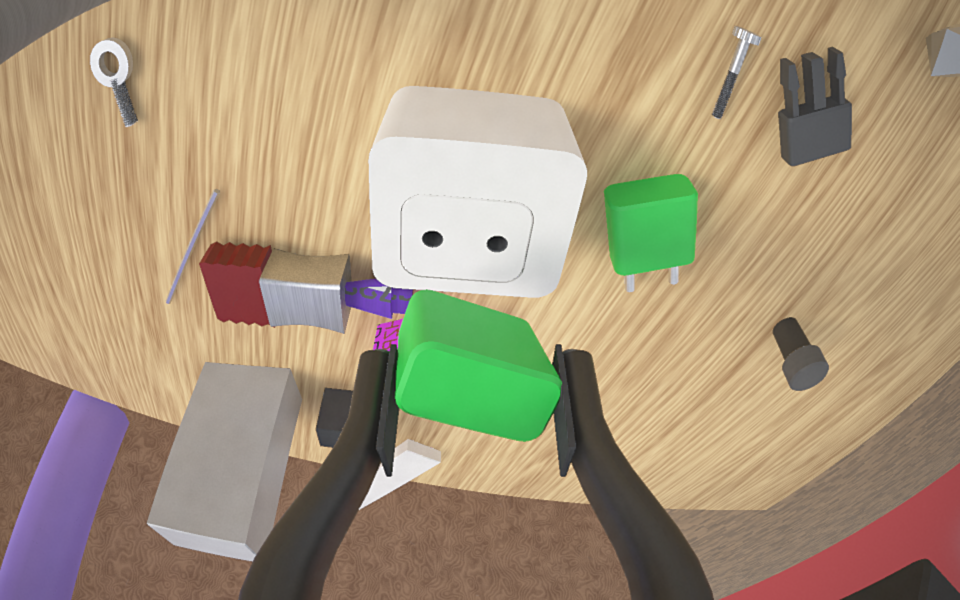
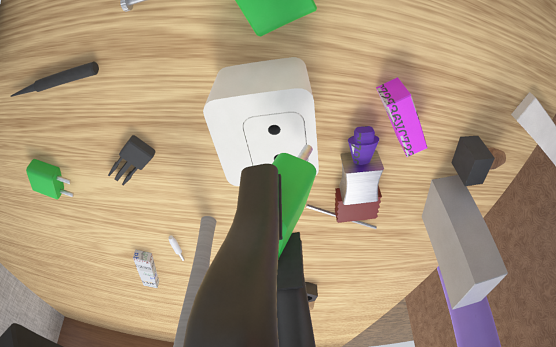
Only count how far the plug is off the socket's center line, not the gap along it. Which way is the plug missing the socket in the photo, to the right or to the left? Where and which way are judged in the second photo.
It's missing it to the right.

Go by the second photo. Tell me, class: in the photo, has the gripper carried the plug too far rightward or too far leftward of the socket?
It has carried it too far rightward.

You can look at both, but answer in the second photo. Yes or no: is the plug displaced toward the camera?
Yes

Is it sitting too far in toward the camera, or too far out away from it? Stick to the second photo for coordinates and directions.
Too far in toward the camera

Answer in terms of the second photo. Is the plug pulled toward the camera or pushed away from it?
pulled

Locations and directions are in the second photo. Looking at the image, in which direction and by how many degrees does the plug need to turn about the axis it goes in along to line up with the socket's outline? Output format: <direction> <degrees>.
counterclockwise 17

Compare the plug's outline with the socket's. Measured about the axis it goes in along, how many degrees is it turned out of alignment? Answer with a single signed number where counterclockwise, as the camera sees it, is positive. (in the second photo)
-17 degrees

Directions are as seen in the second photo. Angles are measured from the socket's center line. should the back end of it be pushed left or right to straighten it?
right

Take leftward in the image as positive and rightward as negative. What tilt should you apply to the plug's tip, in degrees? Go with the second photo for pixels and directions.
24°

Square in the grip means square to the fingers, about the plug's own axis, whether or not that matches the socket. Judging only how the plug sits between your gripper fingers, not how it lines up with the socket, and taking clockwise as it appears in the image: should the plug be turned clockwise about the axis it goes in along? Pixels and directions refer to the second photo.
No

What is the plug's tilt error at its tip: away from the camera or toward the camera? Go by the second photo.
The tip is off by 3° away from the camera.

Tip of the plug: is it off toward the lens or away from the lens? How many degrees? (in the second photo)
Away from the lens, 3°
